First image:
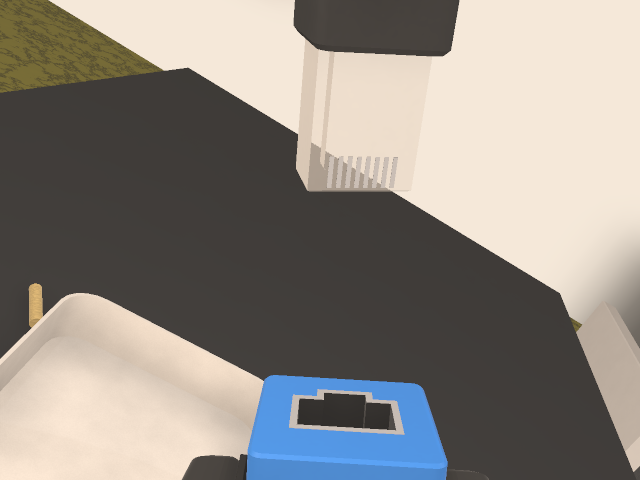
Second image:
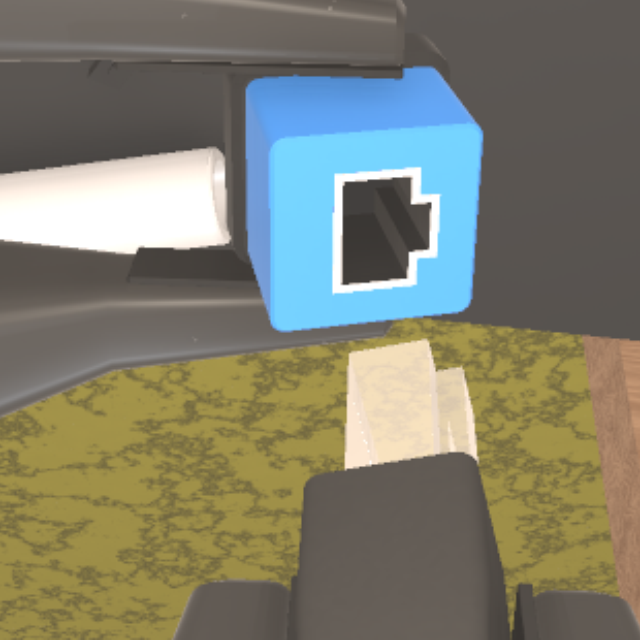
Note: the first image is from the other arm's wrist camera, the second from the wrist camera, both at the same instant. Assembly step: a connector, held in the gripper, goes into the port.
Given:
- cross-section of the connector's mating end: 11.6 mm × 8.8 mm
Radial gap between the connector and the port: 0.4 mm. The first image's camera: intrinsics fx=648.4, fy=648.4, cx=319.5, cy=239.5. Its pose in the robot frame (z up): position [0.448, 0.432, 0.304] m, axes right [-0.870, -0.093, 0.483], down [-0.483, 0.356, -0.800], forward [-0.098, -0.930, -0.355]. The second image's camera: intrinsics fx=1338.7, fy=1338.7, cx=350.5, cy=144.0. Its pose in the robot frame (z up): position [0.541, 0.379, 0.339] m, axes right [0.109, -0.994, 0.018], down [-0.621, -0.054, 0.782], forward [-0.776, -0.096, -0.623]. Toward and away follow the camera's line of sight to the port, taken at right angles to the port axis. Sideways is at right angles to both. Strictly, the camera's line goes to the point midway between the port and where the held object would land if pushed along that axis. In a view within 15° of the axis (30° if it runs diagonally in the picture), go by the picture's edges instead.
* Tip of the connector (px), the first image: (352, 181)
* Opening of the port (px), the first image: (345, 413)
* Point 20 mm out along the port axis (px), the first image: (356, 264)
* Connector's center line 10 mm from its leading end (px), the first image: (362, 91)
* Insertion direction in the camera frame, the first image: [-0.06, 0.98, 0.20]
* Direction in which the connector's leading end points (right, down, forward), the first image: [-0.09, 0.89, 0.44]
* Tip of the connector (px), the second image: (402, 399)
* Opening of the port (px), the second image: (376, 231)
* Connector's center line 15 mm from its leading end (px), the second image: (405, 528)
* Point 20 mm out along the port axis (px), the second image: (428, 336)
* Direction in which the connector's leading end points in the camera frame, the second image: [0.02, -0.46, 0.89]
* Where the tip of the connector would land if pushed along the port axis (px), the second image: (325, 223)
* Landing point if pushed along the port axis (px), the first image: (334, 434)
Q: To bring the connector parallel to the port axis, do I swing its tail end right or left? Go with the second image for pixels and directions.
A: Right
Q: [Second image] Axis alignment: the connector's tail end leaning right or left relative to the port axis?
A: Left
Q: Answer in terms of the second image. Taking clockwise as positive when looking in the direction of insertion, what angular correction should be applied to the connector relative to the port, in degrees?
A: 14.3°
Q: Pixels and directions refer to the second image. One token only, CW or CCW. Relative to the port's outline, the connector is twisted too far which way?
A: CCW
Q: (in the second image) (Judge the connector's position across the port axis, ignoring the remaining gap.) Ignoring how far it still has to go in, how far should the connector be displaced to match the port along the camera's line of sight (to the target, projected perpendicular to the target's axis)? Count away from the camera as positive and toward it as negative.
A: +3.5 mm
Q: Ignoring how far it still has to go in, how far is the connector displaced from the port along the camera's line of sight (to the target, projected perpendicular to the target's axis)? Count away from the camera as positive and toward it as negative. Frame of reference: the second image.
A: -3.5 mm
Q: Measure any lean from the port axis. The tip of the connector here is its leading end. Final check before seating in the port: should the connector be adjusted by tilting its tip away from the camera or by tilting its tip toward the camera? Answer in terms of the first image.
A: It should be adjusted by tilting its tip 14.1° toward the camera.
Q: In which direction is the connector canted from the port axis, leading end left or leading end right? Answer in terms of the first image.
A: Left
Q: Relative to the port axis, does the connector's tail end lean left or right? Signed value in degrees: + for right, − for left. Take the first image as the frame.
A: 2.6
